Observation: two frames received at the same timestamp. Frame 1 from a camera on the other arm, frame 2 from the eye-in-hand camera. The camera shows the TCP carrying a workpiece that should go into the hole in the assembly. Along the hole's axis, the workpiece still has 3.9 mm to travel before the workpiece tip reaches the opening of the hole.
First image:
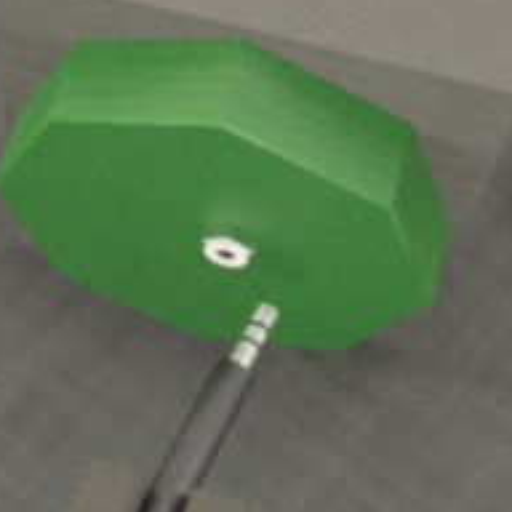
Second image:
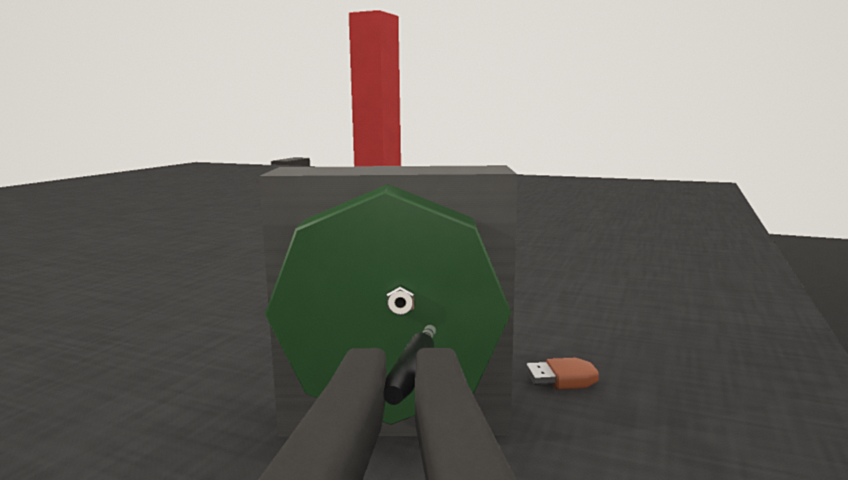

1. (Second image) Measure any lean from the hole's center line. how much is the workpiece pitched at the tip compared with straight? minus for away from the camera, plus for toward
-4°

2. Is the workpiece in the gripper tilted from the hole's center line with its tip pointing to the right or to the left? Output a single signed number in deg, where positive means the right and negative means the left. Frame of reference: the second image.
+10

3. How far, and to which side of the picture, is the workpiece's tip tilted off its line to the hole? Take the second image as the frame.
10° to the right

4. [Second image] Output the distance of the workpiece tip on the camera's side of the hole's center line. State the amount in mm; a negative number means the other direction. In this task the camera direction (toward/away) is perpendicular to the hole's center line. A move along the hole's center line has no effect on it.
-7

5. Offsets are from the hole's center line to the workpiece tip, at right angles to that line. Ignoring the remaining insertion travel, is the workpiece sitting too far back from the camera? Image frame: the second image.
Yes.
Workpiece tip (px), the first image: [269, 307]
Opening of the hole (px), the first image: [225, 254]
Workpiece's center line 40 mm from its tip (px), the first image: [168, 498]
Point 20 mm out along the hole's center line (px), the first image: [194, 357]
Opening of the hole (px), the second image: [400, 302]
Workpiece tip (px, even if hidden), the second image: [430, 329]
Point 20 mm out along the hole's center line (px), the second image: [397, 325]
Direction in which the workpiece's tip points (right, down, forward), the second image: [0.18, -0.15, 0.97]
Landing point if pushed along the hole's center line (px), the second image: [430, 325]
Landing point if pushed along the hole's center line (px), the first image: [274, 288]
